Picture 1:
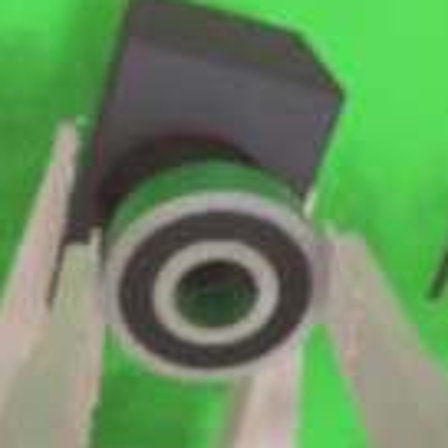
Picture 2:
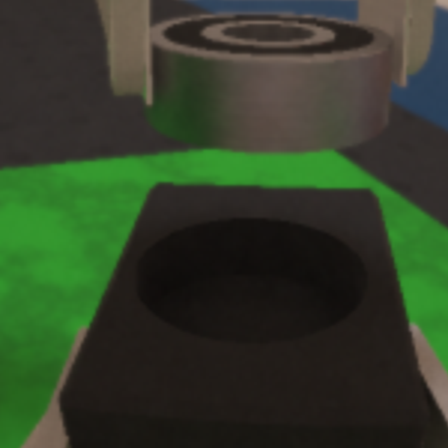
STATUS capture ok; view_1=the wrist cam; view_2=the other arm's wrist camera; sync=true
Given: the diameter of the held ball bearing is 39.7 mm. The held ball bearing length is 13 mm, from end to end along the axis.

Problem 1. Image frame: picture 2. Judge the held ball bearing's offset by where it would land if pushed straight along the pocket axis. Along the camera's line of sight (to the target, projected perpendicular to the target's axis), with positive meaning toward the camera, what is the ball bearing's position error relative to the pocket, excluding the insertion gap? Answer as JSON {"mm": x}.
{"mm": -5.7}
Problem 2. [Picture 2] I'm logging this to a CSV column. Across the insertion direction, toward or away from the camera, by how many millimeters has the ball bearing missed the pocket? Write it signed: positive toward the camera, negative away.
-5.7
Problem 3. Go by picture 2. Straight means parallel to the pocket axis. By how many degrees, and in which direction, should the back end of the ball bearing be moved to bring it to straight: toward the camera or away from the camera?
1.5°, toward the camera
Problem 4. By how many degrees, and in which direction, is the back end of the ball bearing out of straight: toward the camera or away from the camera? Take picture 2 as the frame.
1.5°, away from the camera
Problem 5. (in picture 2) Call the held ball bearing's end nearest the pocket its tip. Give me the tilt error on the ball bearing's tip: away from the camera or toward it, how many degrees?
Toward the camera, 1.5°
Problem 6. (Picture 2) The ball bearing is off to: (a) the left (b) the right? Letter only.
b
